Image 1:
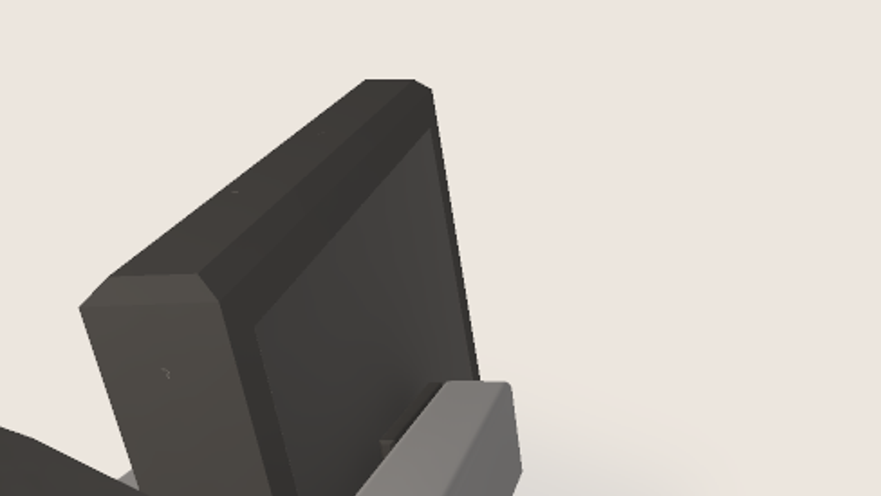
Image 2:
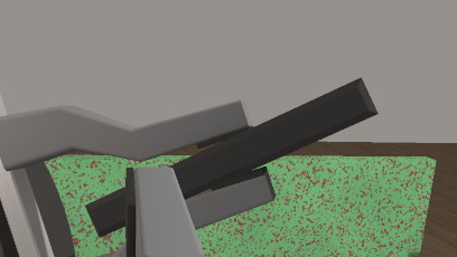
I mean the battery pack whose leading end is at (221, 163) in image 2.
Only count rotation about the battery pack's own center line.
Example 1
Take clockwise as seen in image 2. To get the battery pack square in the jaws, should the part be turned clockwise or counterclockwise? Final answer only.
clockwise
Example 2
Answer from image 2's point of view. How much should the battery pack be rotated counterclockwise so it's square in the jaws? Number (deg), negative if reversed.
-7
